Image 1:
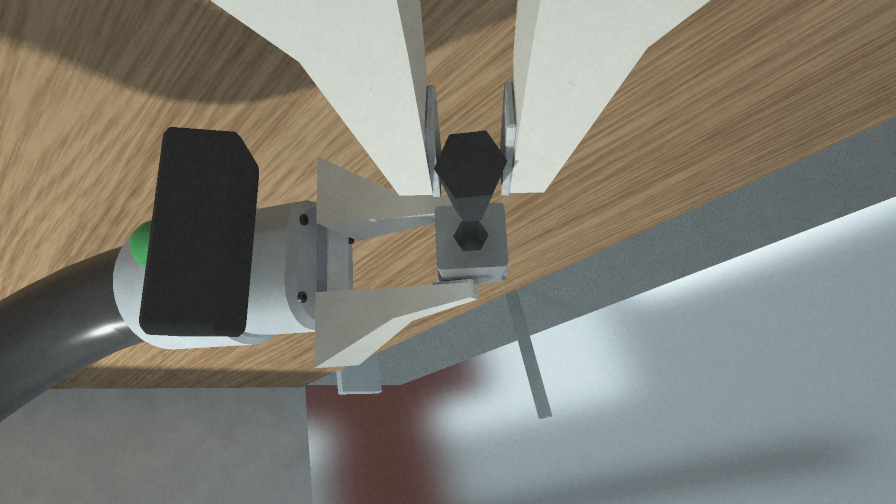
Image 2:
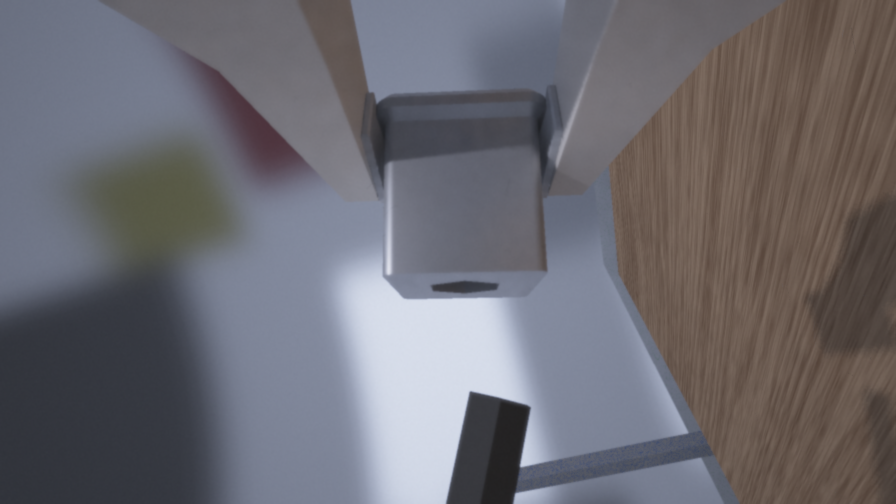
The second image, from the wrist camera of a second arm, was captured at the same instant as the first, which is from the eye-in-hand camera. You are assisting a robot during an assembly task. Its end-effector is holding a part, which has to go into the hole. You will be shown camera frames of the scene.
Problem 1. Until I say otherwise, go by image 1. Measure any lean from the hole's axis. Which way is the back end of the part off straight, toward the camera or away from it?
Toward the camera, by 14°.
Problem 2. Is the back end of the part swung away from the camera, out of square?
No
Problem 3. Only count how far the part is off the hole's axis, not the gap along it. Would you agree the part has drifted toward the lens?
No
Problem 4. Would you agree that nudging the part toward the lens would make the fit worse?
No
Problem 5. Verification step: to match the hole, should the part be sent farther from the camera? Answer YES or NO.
NO
